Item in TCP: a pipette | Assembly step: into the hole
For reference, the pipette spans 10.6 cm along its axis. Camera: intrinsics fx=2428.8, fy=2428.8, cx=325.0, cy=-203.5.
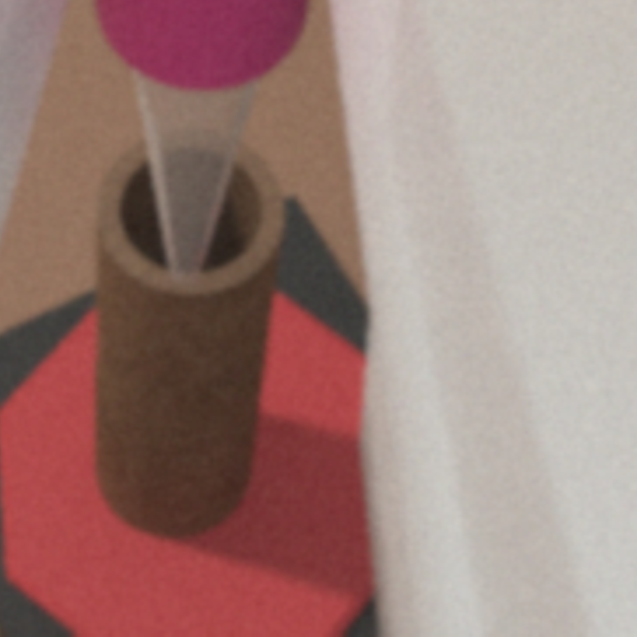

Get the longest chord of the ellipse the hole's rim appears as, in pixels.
144 px
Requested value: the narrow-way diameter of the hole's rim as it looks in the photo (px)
126 px
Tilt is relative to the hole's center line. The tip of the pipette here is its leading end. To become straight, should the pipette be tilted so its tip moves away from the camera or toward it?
It should be tilted so its tip moves toward the camera.
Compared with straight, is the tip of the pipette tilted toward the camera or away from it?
The tip is tilted 2.6° away from the camera.
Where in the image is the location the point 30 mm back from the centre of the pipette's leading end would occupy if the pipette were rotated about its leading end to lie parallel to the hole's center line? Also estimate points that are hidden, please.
(198, 73)
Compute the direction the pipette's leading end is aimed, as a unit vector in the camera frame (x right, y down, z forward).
[-0.07, 0.60, 0.80]
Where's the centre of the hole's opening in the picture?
(190, 209)
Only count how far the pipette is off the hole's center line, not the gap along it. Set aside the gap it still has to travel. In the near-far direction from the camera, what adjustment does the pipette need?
Move it farther from the camera.
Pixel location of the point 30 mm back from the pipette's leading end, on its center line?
(196, 90)
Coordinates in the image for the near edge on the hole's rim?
(186, 273)
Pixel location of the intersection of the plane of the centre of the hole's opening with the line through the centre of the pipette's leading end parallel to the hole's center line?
(179, 357)
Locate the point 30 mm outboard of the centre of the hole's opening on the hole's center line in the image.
(203, 23)
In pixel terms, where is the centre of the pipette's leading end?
(185, 273)
